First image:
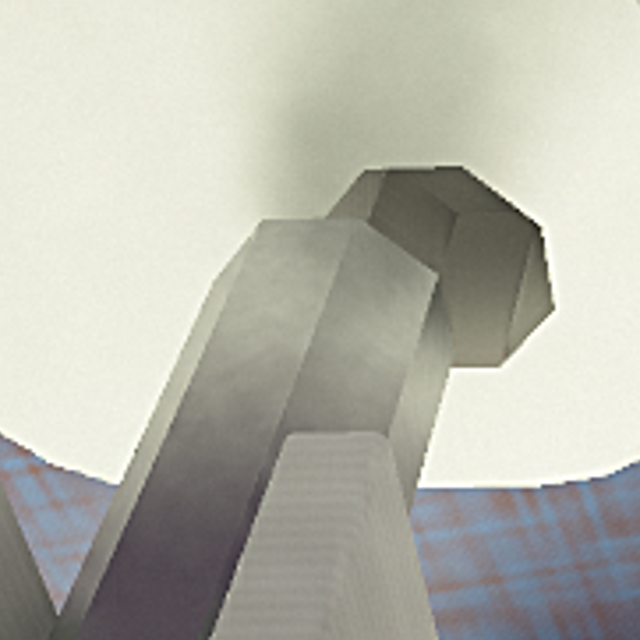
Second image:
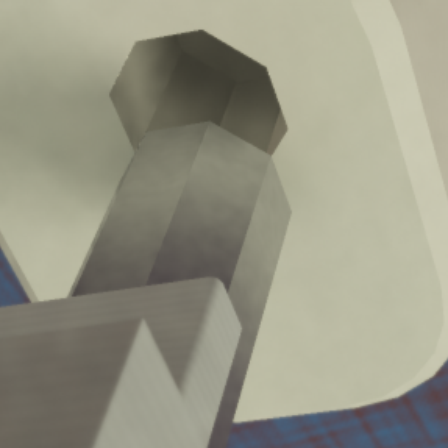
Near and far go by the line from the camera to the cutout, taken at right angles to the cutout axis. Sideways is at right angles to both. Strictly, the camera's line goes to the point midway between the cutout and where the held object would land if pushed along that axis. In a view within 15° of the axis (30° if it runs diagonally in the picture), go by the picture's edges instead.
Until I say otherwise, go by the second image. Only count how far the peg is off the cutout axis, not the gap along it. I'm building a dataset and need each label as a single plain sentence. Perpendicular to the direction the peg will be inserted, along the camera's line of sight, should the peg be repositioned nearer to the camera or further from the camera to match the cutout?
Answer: It should be repositioned nearer to the camera.
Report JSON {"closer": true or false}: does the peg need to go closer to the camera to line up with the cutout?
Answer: {"closer": true}
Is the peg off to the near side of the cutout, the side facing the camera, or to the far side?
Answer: far
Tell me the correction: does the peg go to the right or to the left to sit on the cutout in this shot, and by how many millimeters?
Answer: To the left, 2 millimeters
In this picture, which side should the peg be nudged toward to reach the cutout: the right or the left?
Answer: It should be nudged toward the left.
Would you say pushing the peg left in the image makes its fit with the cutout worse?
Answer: No
